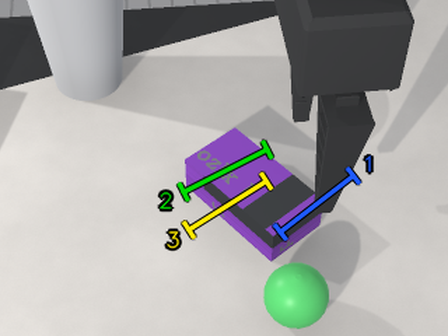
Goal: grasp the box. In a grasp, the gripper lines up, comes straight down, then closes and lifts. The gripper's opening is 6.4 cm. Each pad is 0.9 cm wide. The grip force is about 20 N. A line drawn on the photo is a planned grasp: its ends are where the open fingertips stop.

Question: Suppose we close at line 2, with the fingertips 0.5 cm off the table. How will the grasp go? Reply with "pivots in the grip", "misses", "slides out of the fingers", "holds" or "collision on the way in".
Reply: holds
